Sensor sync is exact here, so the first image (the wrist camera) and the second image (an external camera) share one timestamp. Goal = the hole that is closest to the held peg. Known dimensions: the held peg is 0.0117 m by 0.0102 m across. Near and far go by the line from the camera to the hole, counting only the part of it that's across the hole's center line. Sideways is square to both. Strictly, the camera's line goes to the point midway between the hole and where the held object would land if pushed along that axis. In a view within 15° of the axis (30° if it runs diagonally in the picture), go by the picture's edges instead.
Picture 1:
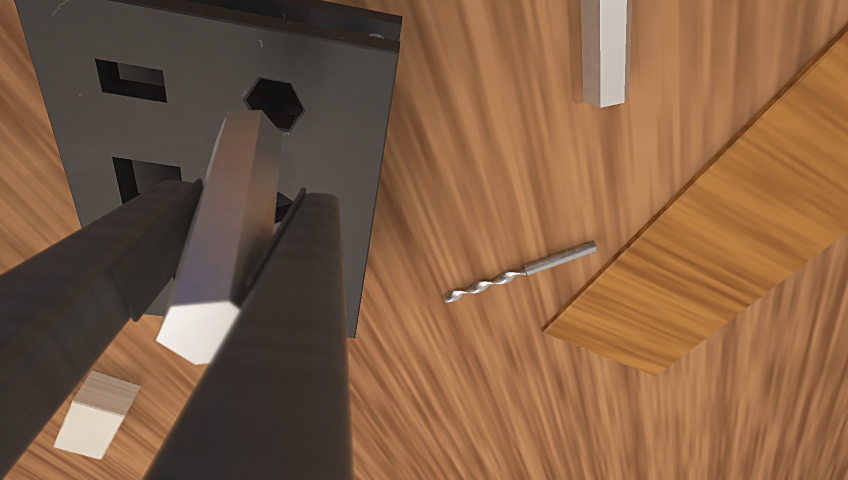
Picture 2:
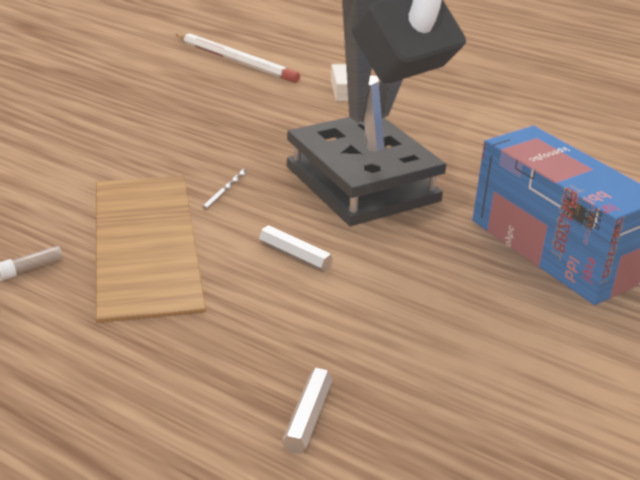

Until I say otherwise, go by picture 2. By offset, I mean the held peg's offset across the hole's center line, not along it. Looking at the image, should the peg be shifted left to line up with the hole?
Yes
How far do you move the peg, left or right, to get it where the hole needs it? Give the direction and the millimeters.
1.0 mm left
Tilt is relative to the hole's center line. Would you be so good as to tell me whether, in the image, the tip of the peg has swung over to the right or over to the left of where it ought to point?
It has swung 8.4° over to the right.
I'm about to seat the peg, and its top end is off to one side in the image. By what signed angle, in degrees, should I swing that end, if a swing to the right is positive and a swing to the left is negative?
8.4°
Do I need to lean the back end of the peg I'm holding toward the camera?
No.
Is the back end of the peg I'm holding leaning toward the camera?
Yes.
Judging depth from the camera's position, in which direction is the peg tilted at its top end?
Toward the camera's position
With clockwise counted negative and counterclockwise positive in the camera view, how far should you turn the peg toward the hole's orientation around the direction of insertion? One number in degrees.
-8.3°
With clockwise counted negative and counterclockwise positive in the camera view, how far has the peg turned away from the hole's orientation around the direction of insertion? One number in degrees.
+8.3°
